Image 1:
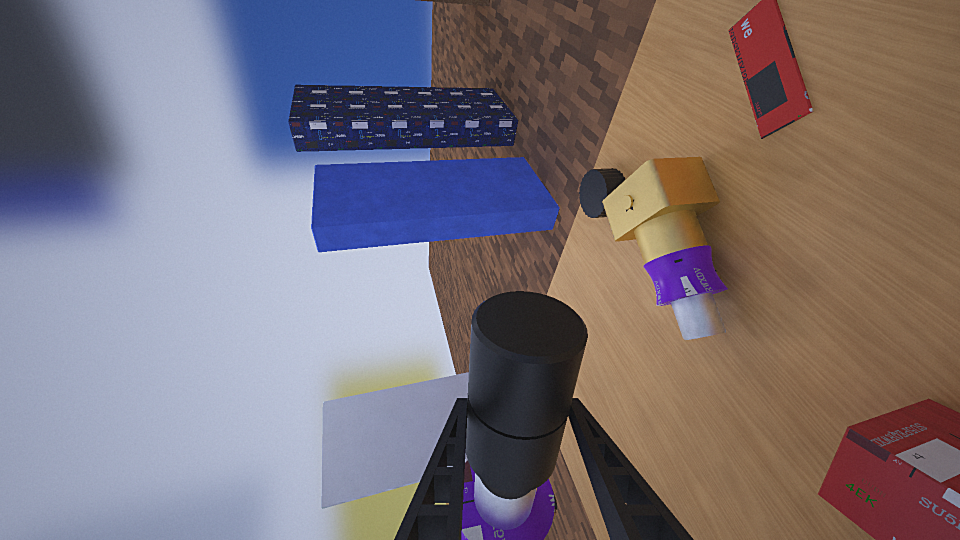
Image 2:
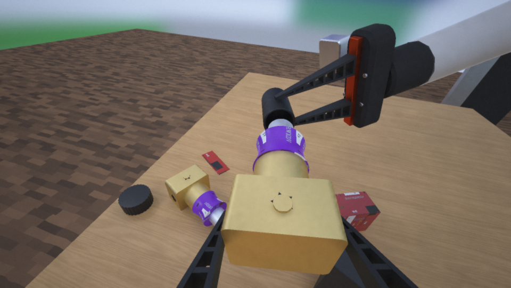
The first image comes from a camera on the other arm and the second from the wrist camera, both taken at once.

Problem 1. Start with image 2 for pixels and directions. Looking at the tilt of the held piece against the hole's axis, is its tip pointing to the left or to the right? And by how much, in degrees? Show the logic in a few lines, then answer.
Tip at (280, 129)
50 mm back along its center line: (280, 166)
If it were straight, that would be at (288, 164)
The difference has a component of 7.9 px to the left
At about 1.31 px/mm, that's 7.9 / 1.31 = 6.0 mm
Its tail end leans asin(6.0 / 50) = 7° that way, so its tip points to the right
Final answer: Right, 7°
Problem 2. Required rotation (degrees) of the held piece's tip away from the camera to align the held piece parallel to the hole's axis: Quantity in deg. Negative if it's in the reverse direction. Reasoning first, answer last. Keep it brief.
Tip at (280, 129)
50 mm back along its center line: (280, 166)
If it were straight, that would be at (288, 164)
The difference has a component of 1.0 px further from the camera
At about 0.94 px/mm, that's 1.0 / 0.94 = 1.1 mm
Its tail end leans asin(1.1 / 50) = 1° that way, so its tip points nearer to the camera
Final answer: 1
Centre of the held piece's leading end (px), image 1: (508, 465)
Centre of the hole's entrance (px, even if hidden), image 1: (510, 446)
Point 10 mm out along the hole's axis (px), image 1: (508, 463)
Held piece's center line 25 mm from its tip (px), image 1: (503, 494)
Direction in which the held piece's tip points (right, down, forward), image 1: [0.03, -0.81, -0.58]
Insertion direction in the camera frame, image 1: [0.05, -0.88, -0.48]
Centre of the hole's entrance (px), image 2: (279, 123)
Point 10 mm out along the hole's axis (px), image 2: (280, 128)
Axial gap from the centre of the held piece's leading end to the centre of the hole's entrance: 11.0 mm
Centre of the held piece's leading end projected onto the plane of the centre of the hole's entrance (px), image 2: (279, 123)
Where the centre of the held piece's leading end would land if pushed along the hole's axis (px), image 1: (510, 446)
